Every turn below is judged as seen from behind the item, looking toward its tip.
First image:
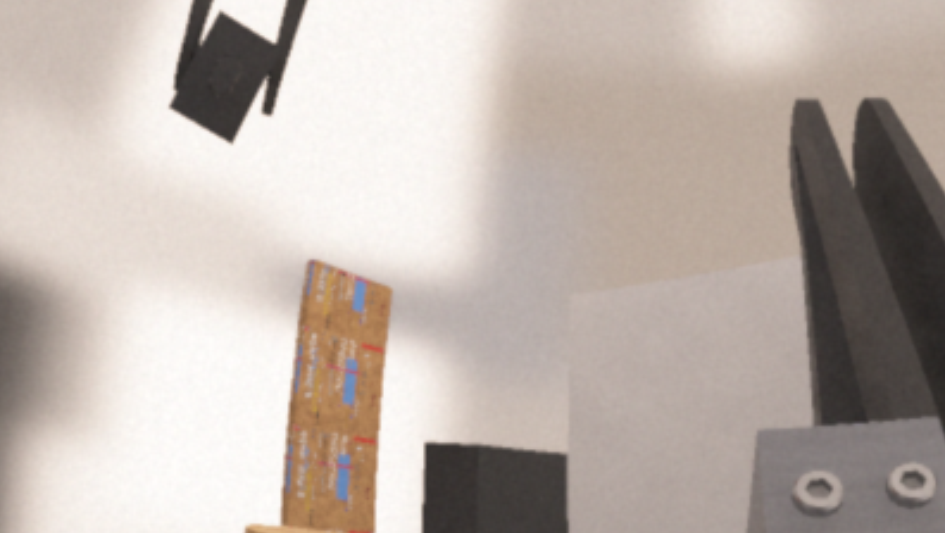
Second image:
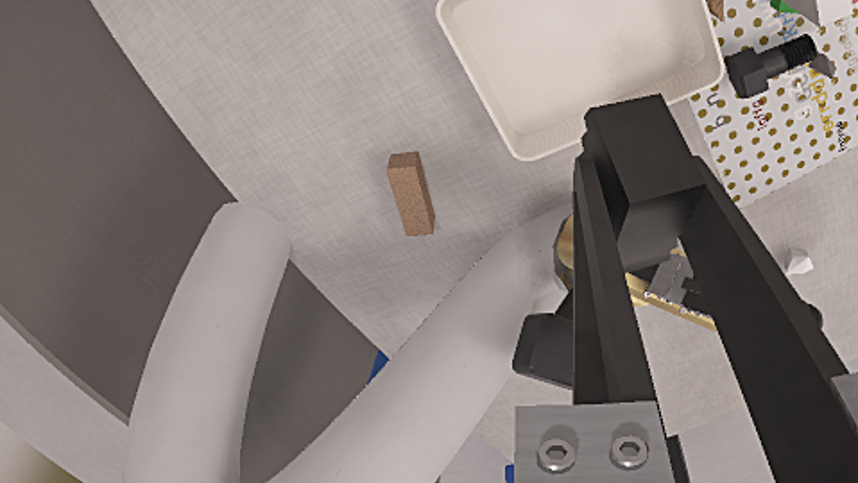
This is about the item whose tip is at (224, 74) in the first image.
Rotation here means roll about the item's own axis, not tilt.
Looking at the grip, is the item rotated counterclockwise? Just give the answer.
yes
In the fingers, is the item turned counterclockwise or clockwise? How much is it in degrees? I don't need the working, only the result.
15° counterclockwise
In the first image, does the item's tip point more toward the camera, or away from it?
toward
